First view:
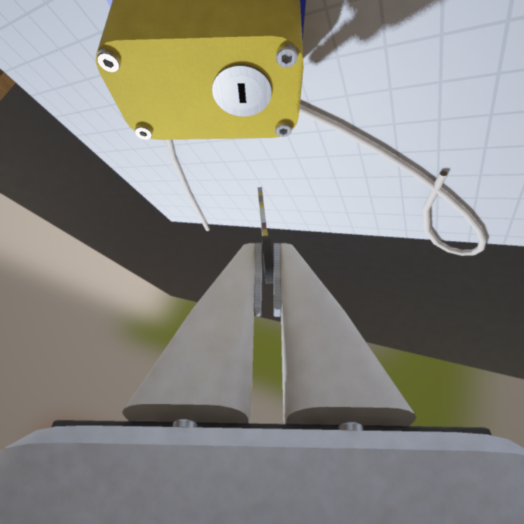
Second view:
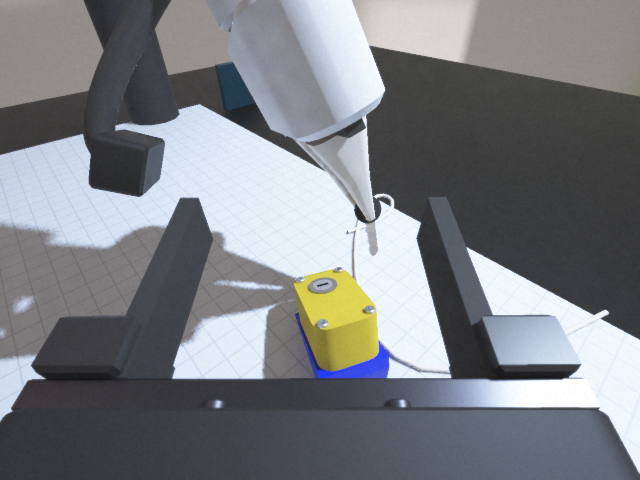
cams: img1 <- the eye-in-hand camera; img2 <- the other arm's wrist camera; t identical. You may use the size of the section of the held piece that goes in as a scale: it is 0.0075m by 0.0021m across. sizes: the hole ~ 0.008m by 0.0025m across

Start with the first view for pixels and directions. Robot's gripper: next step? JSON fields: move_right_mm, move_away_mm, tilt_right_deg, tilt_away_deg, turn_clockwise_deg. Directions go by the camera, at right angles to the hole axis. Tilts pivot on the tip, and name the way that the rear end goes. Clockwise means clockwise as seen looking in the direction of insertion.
{"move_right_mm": -7.6, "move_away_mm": -40.0, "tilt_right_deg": -6, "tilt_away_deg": 1, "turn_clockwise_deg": -1}
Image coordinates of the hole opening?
(242, 93)
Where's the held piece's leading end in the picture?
(259, 188)
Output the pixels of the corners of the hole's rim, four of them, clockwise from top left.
(237, 82), (244, 82), (246, 103), (239, 103)
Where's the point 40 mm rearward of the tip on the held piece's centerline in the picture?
(269, 274)
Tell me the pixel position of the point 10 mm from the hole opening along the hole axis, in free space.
(241, 115)
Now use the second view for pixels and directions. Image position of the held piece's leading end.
(373, 255)
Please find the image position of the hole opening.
(322, 284)
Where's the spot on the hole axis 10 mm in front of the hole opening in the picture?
(321, 271)
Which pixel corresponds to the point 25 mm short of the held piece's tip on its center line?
(369, 221)
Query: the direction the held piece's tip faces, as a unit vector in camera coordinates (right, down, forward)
[0.15, 0.95, 0.28]
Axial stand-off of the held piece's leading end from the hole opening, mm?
10.0 mm
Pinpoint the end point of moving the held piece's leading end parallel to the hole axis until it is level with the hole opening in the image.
(373, 267)
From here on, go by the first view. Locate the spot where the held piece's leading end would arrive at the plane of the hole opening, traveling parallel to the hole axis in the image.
(259, 169)
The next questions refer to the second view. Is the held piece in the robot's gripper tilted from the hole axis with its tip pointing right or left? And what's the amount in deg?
Right, 2°
